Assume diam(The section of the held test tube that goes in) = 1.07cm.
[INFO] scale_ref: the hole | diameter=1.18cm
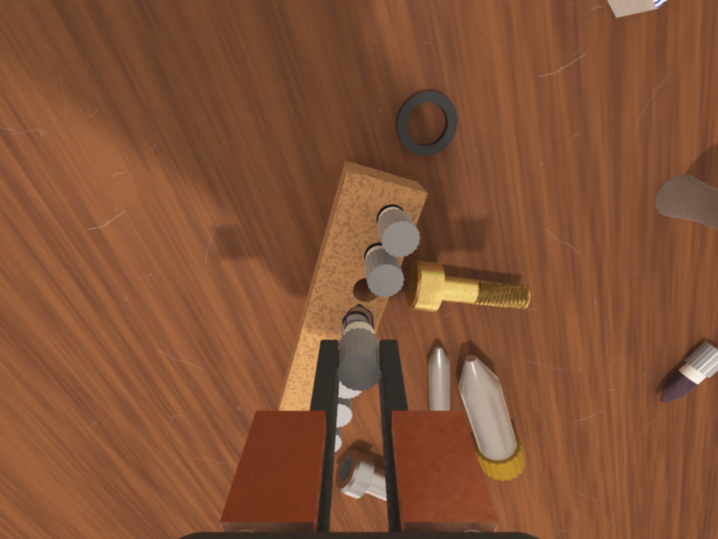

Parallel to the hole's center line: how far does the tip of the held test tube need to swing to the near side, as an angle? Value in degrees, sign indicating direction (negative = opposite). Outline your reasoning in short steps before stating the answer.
Tip at (359, 306)
30 mm back along its center line: (359, 351)
If it were straight, that would be at (365, 353)
The difference has a component of 2.9 px to the near side
At about 2.51 px/mm, that's 2.9 / 2.51 = 1.2 mm
Its tail end leans asin(1.2 / 30) = 2° that way, so its tip points to the far side
So: 2

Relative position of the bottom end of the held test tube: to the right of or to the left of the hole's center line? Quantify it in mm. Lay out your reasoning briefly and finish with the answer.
Tip at (359, 306), hole at (366, 290)
Gap along the axis ≈ 14.9 mm
Pushed straight in, it lands at (356, 289)
Its miss has a component of 9.6 px left
Scale that way ≈ 2.34 px/mm
Offset = 9.6 / 2.34 = 4.1 mm
So: left, 4.1 mm
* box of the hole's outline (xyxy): [352, 278, 380, 302]
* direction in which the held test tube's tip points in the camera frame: [0.00, -0.40, 0.92]
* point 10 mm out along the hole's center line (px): (368, 301)
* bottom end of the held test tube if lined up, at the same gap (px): (369, 307)
